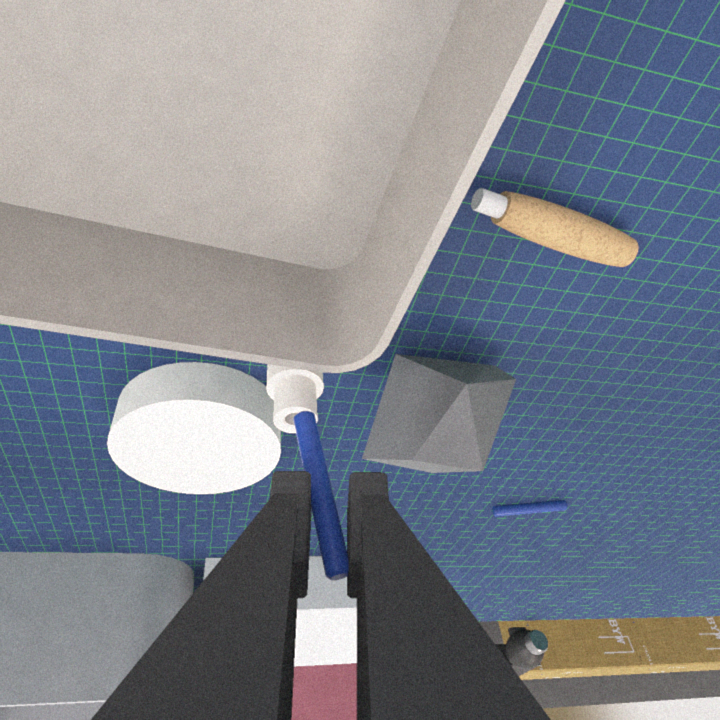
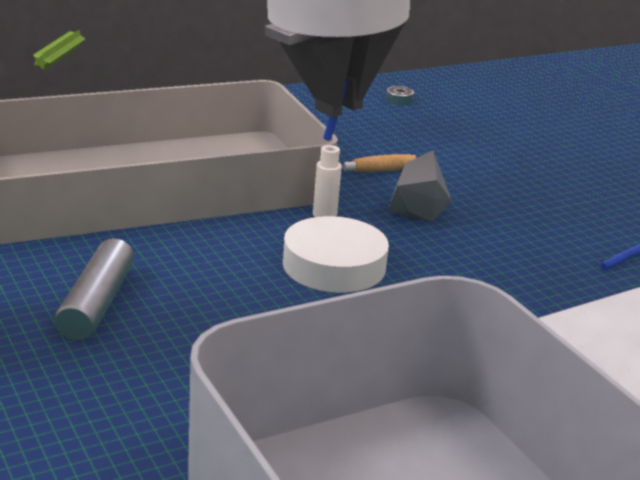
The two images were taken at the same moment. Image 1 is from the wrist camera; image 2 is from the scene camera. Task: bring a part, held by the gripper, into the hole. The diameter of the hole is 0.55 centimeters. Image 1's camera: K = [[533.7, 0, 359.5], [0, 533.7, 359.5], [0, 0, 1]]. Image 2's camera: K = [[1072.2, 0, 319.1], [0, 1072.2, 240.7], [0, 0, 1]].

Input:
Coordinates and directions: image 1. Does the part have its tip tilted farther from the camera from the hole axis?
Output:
no
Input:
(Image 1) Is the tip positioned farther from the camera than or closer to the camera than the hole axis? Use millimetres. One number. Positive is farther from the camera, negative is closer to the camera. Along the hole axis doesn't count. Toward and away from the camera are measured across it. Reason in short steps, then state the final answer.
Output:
Image 1: tip at (303, 414), hole at (295, 420)
Image 2: tip at (326, 139), hole at (330, 148)
Let g be the gap along the axis, d the offset away from image 1's camera, and s the offset to the right in image 1
s ≈ 2.0 mm
In image 1 it looks -1.3 mm out along the axis: 0.8 g + 0.6 d - 0.01 s = -1.3
In image 2 it looks 5.4 mm out along the axis: 0.92 g - 0.3 d + 0.26 s = 5.4
Solving: g = 3.2 mm, d = -6.4 mm
So: -6.4
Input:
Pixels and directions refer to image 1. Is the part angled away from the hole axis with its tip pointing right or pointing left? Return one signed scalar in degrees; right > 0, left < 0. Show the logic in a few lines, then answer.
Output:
Tip at (303, 414)
30 mm back along its center line: (330, 534)
If it were straight, that would be at (306, 532)
The difference has a component of 23.8 px right
At about 4.87 px/mm, that's 23.8 / 4.87 = 4.9 mm
Its tail end leans asin(4.9 / 30) = 9° that way, so its tip points left
So: -9
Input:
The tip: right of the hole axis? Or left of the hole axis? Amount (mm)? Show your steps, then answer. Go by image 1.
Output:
Tip at (303, 414), hole at (295, 420)
Gap along the axis ≈ 3.2 mm
Pushed straight in, it lands at (303, 404)
Its miss has a component of 7.9 px right
Scale that way ≈ 4.03 px/mm
Offset = 7.9 / 4.03 = 2.0 mm
So: right, 2.0 mm
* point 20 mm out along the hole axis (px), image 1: (296, 490)
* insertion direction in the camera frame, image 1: [-0.09, -0.73, 0.68]
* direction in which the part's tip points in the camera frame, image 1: [-0.25, -0.78, 0.58]
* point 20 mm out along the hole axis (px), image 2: (333, 117)
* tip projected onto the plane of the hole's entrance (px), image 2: (326, 144)
